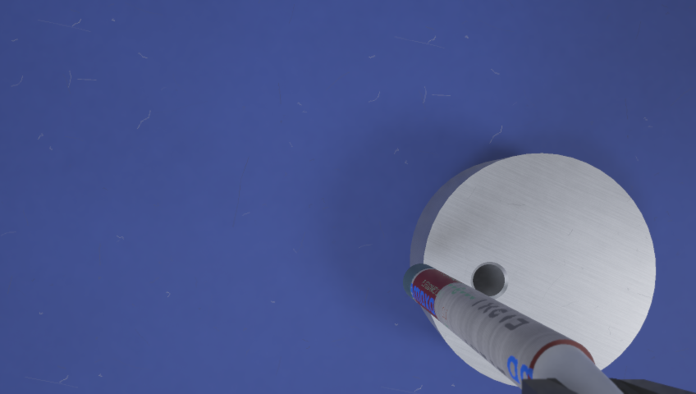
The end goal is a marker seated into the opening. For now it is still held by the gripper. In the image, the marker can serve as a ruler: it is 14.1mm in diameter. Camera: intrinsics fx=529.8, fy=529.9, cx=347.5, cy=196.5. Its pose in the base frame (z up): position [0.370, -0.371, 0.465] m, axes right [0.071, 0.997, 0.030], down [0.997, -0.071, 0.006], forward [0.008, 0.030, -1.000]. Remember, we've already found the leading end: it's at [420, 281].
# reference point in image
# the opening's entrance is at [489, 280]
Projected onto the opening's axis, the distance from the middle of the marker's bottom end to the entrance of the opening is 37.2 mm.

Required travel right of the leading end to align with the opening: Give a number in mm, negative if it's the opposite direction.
+38.2
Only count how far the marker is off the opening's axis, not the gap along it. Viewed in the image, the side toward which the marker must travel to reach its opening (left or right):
Right
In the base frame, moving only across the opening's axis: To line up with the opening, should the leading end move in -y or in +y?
+y
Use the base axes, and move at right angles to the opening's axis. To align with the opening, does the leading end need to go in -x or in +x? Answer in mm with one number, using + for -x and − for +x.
-8.8
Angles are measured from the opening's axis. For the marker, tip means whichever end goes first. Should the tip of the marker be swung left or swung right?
It should be swung right.
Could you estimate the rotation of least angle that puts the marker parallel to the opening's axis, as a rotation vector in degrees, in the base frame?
[6, -1, 0]
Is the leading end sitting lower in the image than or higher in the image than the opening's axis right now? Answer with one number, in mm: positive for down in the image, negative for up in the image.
-6.1
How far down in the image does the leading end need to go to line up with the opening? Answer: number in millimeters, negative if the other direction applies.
+6.1
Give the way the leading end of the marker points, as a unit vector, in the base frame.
[-0.02, -0.10, -0.99]
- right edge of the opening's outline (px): [505, 280]
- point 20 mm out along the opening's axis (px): [503, 288]
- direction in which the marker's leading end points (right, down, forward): [-0.13, -0.02, 0.99]
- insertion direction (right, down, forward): [-0.03, -0.01, 1.00]
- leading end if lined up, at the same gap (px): [518, 296]
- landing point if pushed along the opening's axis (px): [406, 267]
